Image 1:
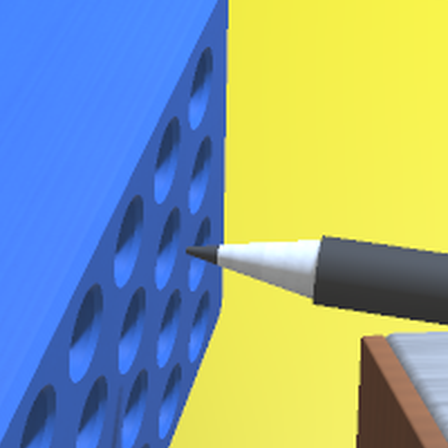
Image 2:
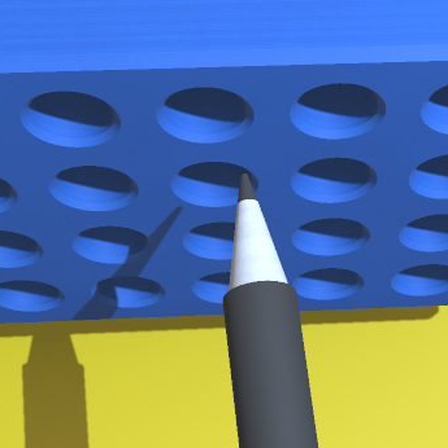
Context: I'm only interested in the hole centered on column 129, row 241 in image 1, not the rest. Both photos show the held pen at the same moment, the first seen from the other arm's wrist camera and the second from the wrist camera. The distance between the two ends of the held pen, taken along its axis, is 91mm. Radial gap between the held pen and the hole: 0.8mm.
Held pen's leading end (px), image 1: (186, 250)
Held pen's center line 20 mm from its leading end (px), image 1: (328, 271)
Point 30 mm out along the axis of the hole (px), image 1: (344, 286)
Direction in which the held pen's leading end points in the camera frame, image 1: [-0.97, -0.13, 0.22]
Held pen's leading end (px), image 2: (244, 175)
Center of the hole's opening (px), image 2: (205, 116)
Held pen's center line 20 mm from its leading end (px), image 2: (260, 307)
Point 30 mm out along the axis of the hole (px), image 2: (209, 318)
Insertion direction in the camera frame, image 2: [-0.06, -0.92, 0.38]
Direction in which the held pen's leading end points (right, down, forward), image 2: [-0.14, -0.92, 0.37]
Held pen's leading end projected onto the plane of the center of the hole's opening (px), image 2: (242, 133)
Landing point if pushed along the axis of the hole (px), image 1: (140, 240)
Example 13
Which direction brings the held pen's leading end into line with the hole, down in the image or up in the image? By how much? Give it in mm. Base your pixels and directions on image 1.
0 mm
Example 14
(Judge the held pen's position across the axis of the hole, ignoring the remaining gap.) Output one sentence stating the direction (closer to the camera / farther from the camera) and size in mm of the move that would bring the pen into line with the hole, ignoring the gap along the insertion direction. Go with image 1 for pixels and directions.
Move it 6 mm closer to the camera.
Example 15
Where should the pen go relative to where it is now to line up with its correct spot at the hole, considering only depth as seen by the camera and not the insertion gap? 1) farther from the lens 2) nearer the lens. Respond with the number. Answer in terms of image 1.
2
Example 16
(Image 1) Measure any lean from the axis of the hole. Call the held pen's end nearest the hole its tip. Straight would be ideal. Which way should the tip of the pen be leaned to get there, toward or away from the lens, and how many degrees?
Away from the lens, 3°
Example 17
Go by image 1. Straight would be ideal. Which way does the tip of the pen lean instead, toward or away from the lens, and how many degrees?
Toward the lens, 3°
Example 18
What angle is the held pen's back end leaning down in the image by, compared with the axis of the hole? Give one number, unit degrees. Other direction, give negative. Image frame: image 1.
-3
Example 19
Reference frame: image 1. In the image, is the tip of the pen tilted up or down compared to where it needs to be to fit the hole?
down
